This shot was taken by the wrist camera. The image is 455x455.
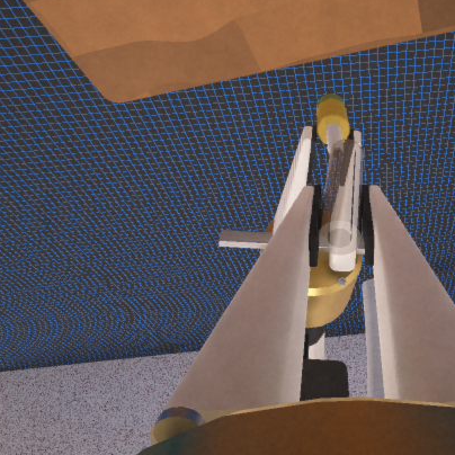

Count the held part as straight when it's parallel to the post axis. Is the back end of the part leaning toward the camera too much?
No
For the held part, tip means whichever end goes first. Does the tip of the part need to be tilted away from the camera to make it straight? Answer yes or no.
yes
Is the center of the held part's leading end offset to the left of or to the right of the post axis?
Right
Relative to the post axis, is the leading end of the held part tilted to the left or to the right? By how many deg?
Right, 7°
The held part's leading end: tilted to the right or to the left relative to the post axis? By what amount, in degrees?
Right, 7°
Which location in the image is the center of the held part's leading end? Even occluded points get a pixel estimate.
(346, 153)
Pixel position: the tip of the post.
(336, 153)
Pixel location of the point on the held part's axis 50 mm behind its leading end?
(339, 236)
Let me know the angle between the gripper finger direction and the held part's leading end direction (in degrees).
7°
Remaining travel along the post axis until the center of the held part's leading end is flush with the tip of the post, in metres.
0.0011 m
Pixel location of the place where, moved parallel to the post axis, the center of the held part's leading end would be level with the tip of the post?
(346, 152)
